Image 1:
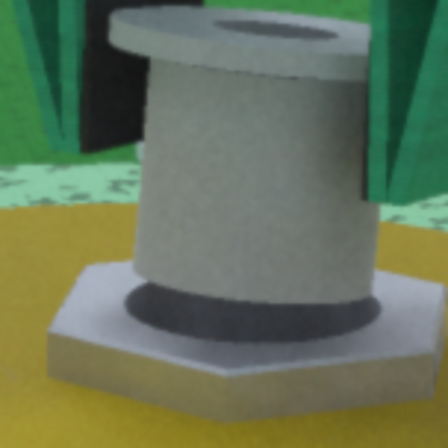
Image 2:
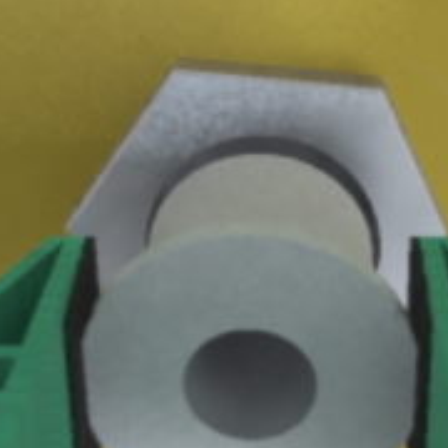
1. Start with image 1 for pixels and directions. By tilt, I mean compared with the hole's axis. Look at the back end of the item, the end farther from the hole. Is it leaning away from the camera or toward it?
Away
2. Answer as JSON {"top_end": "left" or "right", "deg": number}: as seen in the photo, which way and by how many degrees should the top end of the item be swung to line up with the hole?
{"top_end": "left", "deg": 4}
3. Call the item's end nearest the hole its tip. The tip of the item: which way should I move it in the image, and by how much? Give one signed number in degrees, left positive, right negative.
-4°
